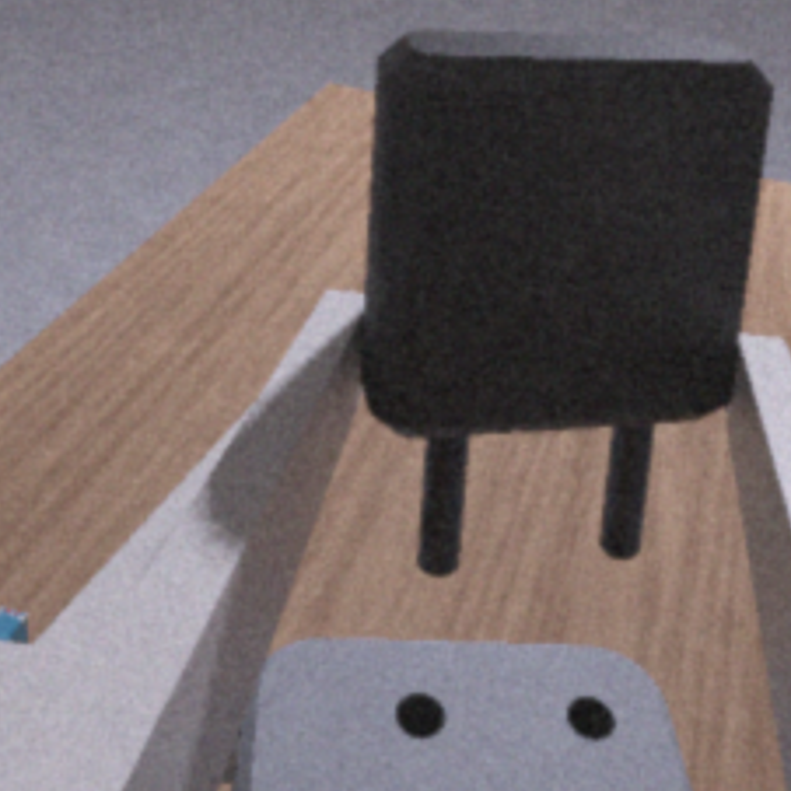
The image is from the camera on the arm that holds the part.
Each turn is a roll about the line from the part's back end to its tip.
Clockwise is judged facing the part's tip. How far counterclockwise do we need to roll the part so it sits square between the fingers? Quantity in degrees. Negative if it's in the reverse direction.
18
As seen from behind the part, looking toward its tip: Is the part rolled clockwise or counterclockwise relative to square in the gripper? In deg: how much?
18° counterclockwise
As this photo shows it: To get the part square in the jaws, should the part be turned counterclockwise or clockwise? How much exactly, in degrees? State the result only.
18° clockwise
